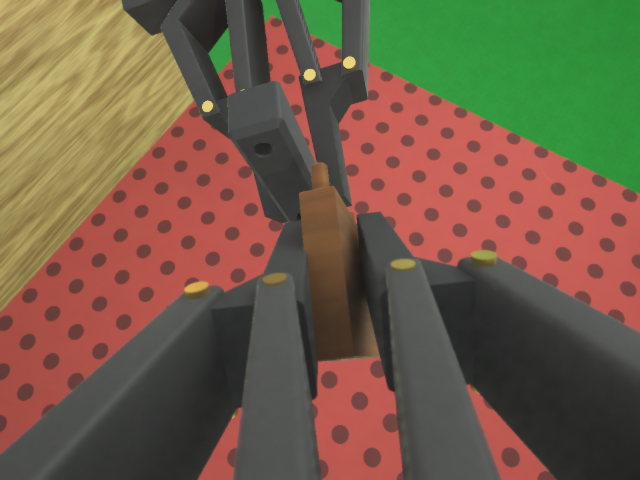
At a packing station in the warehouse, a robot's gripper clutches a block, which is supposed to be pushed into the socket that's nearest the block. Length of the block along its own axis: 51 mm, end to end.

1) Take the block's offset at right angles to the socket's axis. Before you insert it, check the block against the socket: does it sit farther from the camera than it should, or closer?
Closer
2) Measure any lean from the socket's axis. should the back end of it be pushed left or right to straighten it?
right
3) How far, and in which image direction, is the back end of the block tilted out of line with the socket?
2° to the left
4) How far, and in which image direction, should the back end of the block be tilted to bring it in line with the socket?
2° to the right
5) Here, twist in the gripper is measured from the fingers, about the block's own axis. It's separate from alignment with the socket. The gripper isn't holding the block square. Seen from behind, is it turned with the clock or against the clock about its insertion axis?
It's turned against the clock.
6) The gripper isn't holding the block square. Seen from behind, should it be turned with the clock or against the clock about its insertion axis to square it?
It should be turned with the clock.
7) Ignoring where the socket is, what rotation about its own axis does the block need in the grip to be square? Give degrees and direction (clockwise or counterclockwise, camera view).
11° clockwise
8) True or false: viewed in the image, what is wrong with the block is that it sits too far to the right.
True
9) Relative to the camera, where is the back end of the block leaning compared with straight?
Away from the camera
